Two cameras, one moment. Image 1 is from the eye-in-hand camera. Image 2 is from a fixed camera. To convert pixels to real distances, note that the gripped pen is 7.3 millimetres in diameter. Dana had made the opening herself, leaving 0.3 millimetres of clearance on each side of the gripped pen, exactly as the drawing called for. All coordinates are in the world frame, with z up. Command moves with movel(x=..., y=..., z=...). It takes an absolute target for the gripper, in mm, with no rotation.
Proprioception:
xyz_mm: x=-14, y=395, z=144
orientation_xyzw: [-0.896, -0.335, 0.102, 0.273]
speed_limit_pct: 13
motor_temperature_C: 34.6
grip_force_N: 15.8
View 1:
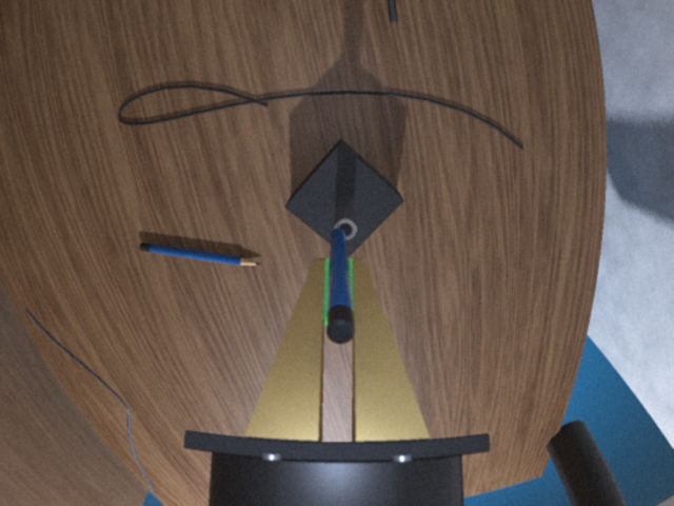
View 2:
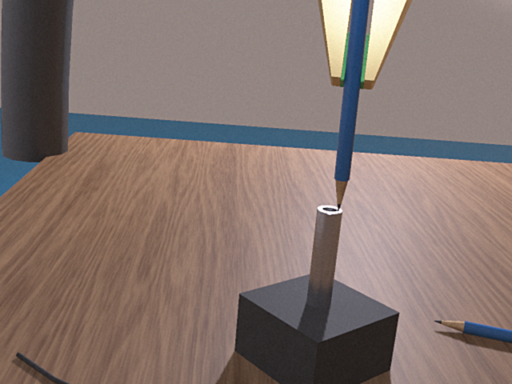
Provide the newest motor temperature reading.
34.6 C
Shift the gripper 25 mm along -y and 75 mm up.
movel(x=-14, y=370, z=219)
